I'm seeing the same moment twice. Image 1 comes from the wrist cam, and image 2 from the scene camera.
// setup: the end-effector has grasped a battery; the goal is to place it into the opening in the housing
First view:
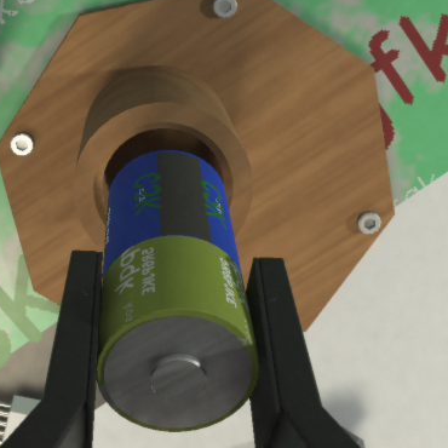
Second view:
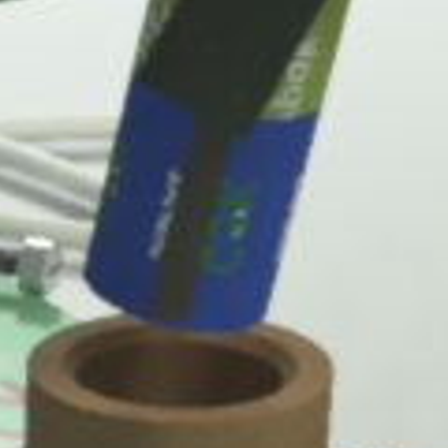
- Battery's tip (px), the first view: [167, 200]
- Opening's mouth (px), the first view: [163, 189]
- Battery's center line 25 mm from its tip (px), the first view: [171, 273]
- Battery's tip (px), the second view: [174, 294]
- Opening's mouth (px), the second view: [179, 364]
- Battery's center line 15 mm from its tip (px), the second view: [200, 191]
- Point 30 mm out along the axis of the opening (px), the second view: [190, 155]
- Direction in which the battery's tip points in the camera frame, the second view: [-0.15, 0.83, 0.54]
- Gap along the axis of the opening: 10 mm
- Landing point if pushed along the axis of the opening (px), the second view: [170, 363]
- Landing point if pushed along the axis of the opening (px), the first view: [164, 184]

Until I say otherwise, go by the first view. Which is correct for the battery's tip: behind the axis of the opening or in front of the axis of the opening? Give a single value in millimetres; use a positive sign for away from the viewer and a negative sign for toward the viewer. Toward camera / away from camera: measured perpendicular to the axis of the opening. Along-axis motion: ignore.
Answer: -1

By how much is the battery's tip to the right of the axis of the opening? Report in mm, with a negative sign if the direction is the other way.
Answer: 0

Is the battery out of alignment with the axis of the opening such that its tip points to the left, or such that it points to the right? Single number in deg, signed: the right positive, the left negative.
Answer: 2

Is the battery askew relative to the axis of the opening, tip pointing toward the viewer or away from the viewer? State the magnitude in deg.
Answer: Toward, 10°

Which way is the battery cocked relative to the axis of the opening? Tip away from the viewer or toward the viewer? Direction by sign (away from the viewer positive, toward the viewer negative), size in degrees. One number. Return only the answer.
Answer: -10

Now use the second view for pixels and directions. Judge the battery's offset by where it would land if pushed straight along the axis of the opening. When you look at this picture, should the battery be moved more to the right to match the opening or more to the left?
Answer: right
